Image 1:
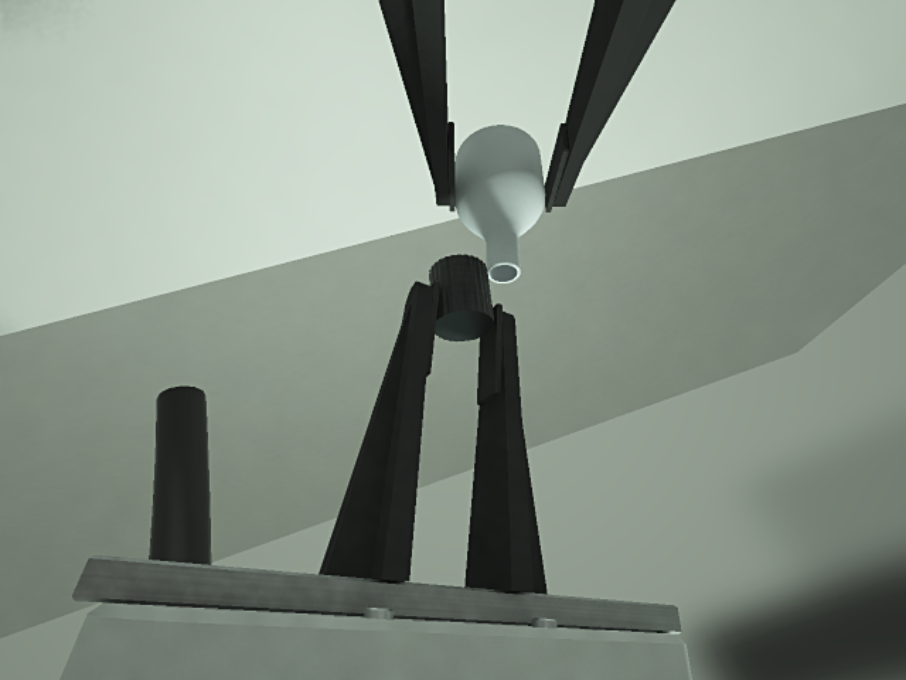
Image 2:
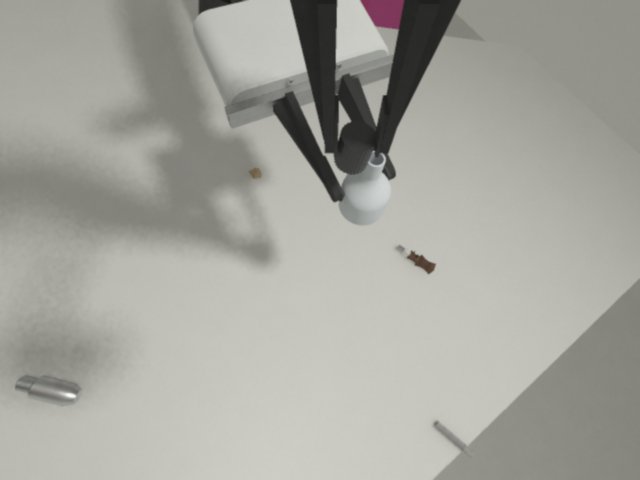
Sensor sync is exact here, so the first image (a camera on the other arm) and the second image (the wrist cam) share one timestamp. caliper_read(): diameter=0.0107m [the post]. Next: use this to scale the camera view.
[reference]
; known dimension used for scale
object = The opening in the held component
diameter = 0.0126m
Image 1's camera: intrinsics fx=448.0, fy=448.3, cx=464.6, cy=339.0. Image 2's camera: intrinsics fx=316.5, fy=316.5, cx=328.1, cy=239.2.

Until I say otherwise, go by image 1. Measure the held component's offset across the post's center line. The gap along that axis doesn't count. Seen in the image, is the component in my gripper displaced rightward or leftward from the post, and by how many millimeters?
Leftward, 14.2 mm

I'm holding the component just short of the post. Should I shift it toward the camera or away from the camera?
I should shift it away from the camera.

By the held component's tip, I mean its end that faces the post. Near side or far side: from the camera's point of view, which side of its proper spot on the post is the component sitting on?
Near side
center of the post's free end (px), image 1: (503,273)
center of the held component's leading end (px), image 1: (458,272)
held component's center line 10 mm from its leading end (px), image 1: (460,300)
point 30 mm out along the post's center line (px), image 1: (508,357)
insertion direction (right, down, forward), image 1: [0.00, -0.87, 0.50]
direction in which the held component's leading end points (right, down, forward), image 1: [-0.09, -0.88, 0.47]
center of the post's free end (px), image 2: (376,158)
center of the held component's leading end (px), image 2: (350,160)
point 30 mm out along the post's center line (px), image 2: (388,118)
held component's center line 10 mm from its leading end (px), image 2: (354,148)
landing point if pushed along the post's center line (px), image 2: (350,163)
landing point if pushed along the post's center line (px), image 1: (458,266)
